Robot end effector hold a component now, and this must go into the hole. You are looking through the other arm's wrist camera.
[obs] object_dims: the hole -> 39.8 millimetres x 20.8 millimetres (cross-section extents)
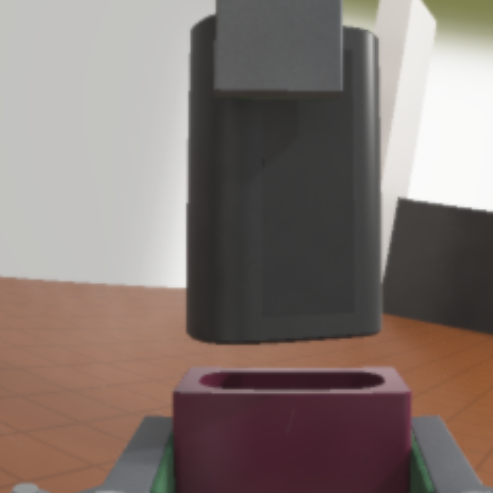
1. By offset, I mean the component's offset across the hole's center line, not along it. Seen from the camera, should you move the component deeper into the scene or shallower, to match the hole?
Deeper
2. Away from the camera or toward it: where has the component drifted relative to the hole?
Toward it
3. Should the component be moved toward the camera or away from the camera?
away from the camera
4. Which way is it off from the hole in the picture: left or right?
Left
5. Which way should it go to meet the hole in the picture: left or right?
Right
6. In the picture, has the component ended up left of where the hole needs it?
Yes
